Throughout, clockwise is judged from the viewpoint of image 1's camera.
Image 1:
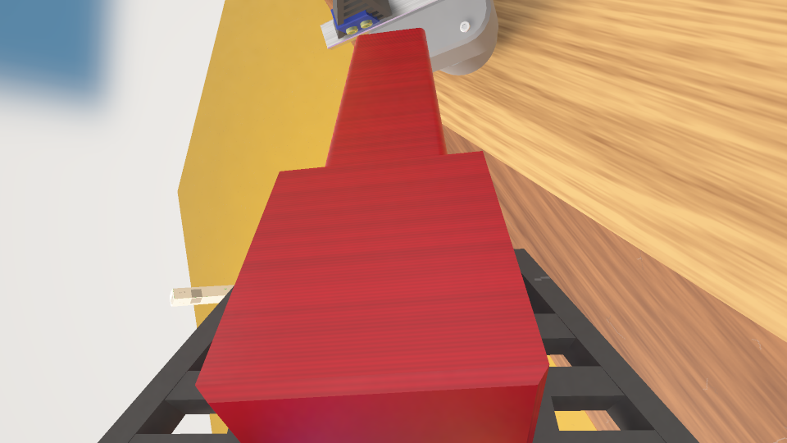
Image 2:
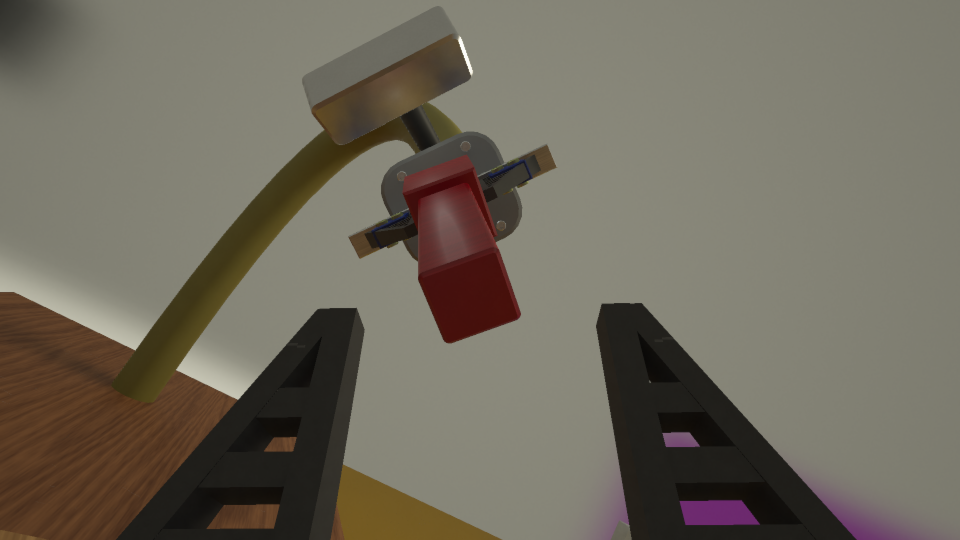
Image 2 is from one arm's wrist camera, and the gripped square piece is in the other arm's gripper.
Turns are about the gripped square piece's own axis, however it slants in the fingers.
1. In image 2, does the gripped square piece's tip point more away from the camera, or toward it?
toward

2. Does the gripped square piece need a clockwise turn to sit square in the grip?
yes
